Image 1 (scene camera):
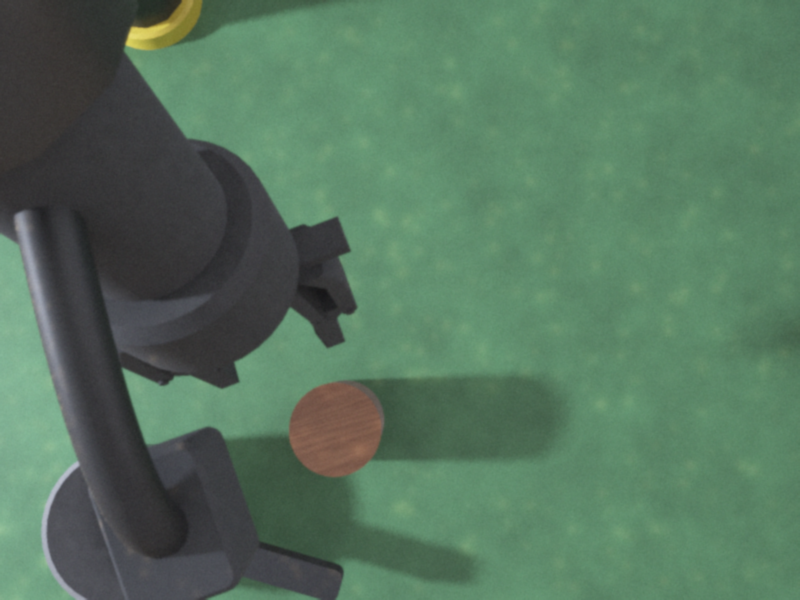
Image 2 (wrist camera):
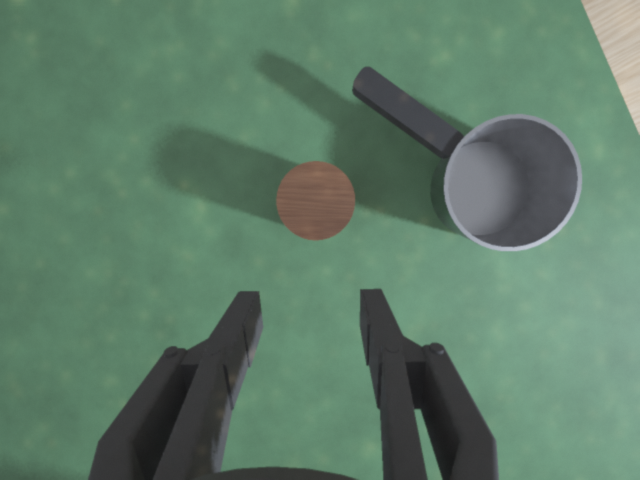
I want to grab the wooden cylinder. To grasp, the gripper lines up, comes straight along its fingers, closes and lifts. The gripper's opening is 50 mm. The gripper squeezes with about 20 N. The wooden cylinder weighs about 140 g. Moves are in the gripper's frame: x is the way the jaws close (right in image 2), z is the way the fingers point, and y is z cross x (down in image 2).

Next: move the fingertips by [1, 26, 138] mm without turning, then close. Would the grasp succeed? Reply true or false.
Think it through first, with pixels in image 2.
Open fingertips: [293, 253] and [344, 252]
Their height above the table: 28 mm
Way in: clear.
Between the pads: nothing. They close 6 mm to the side of it.
Answer: false
